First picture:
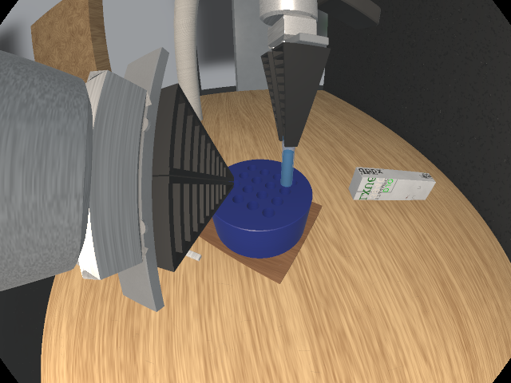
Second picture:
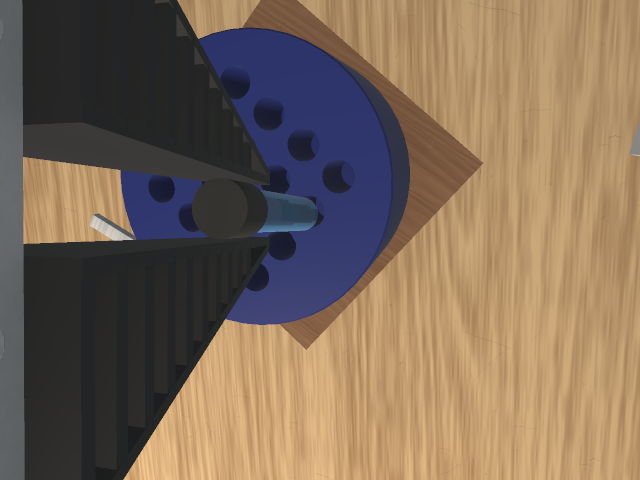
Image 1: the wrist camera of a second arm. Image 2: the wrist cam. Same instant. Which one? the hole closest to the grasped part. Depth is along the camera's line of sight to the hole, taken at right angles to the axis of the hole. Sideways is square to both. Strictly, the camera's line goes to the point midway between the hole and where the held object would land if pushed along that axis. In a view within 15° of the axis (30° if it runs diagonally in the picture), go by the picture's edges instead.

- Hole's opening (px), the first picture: [285, 191]
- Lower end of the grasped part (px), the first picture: [286, 184]
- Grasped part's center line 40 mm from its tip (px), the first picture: [288, 151]
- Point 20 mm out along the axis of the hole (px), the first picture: [286, 177]
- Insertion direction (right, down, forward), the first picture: [0.02, 0.74, 0.67]
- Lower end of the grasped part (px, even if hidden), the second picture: [302, 214]
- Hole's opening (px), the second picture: [308, 211]
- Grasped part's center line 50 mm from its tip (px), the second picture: [252, 210]
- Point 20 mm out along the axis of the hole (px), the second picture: [292, 218]
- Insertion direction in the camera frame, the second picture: [0.27, -0.18, 0.95]
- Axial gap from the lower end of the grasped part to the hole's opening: 9.9 mm
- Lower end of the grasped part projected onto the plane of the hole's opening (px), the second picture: [310, 210]
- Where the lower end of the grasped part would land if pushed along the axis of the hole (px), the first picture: [285, 190]

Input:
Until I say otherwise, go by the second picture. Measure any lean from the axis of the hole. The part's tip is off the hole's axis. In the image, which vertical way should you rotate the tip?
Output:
Up

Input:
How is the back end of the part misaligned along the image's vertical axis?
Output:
Tilted up

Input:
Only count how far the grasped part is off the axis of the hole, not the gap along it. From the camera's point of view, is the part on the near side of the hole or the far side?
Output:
The near side.
